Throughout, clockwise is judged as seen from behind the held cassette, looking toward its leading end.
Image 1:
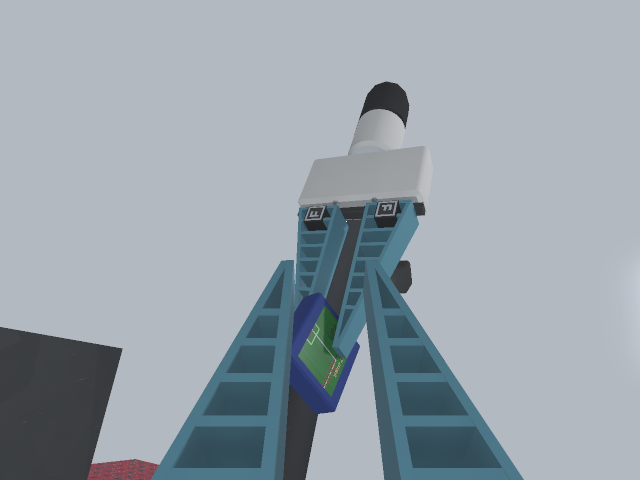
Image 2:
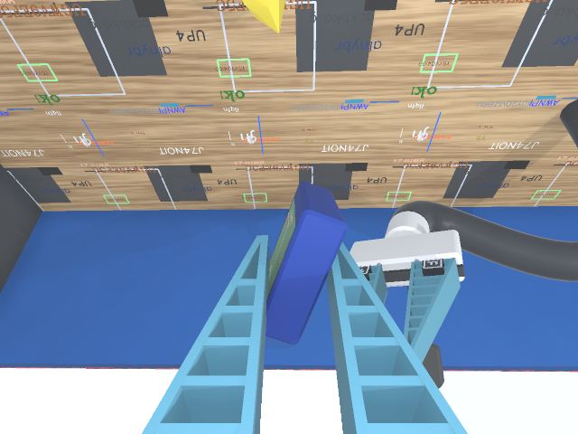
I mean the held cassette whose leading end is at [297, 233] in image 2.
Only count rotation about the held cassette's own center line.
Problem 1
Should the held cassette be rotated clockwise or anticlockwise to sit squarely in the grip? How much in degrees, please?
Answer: Anticlockwise, 20 deg
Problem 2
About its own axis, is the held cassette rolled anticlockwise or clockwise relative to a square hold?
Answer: Clockwise
